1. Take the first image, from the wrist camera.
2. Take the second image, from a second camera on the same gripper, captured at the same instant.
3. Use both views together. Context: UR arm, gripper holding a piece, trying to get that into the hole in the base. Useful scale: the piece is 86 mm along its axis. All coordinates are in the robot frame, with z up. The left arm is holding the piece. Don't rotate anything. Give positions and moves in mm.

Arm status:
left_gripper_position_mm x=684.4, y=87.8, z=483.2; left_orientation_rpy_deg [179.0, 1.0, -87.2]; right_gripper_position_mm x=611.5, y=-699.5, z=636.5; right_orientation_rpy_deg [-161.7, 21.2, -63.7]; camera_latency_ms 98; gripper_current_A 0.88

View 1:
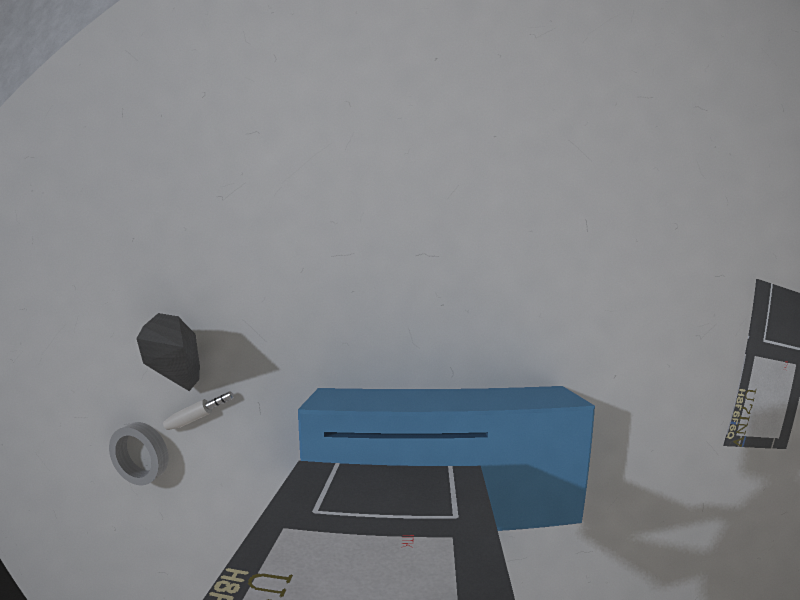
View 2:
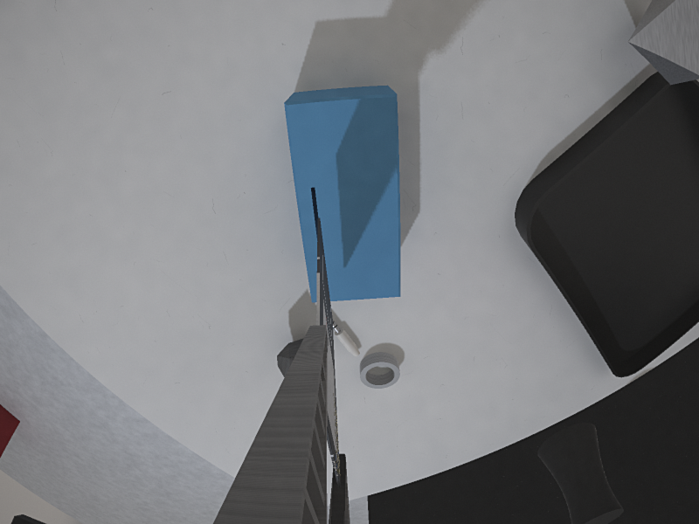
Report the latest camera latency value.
98 ms
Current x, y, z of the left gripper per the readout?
x=684.4, y=87.8, z=483.2
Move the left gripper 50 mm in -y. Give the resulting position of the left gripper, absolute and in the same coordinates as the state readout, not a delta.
x=684.4, y=37.8, z=483.2
